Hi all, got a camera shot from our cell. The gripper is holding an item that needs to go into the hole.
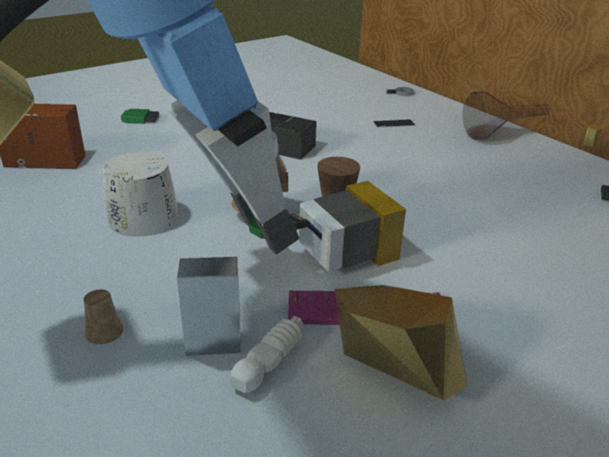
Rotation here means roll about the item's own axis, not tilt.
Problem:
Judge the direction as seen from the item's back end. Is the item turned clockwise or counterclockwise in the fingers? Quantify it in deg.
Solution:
counterclockwise, 14 degrees
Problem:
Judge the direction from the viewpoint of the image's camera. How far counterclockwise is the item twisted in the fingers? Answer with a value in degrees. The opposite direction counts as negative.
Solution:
14
